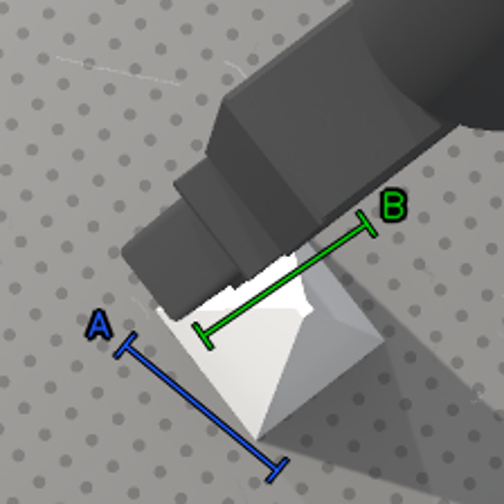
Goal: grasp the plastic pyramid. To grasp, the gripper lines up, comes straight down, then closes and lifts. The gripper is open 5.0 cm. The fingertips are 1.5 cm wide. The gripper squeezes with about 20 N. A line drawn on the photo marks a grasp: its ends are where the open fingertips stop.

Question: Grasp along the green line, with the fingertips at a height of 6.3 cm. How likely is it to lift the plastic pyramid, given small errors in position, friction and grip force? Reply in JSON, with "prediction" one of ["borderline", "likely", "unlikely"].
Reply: {"prediction": "likely"}
